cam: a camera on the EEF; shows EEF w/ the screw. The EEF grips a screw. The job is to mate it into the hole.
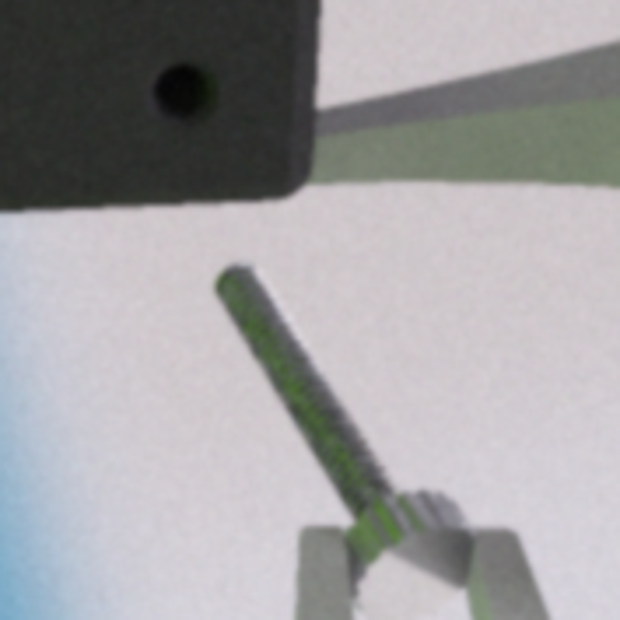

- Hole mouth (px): [182, 94]
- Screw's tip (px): [235, 279]
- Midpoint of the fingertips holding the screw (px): [403, 552]
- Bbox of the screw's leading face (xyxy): [212, 259, 259, 298]
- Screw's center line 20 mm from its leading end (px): [382, 515]
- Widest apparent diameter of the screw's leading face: 50 px
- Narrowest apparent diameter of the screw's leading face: 34 px
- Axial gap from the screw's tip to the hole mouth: 22 mm
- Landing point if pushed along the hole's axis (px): [185, 131]
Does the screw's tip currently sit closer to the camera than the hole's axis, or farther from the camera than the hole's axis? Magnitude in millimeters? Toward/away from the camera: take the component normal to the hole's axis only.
Farther, 2 mm
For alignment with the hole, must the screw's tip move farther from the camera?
No
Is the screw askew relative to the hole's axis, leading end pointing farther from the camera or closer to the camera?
Closer
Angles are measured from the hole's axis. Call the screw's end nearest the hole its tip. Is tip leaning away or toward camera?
toward
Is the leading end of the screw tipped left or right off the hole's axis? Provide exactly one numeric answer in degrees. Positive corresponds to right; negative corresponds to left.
-9.3
